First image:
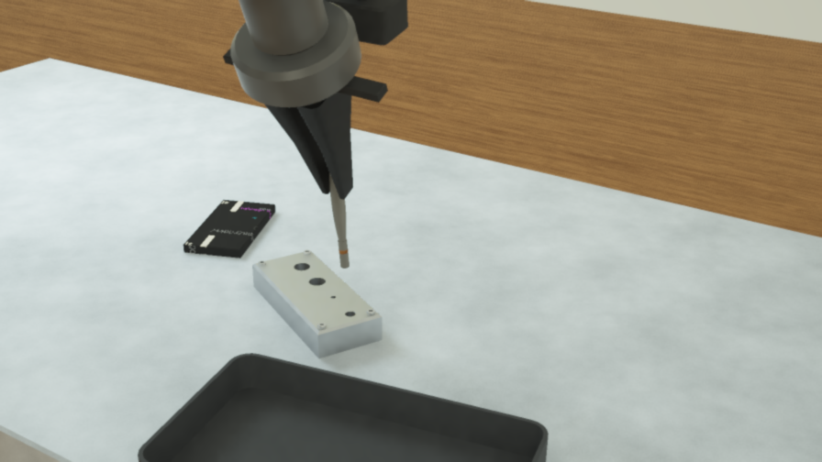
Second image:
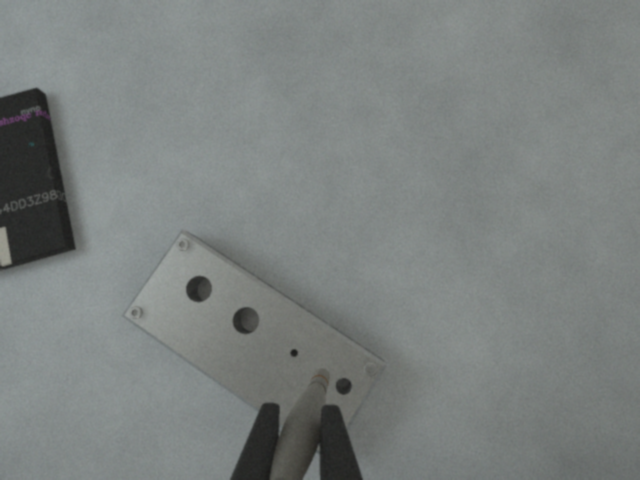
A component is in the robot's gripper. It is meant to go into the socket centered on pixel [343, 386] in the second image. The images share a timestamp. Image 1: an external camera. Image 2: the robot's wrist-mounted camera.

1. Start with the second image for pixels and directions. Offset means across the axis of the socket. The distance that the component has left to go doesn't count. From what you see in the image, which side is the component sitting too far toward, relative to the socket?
The left
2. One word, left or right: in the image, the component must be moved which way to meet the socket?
right
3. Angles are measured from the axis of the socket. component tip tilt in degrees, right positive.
4
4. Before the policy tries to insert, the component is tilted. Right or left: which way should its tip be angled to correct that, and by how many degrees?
Left, 4 degrees
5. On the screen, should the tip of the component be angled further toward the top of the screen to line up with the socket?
No
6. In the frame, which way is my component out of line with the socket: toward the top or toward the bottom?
top
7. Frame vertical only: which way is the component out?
Toward the top
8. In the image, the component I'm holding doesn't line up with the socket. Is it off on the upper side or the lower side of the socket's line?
upper
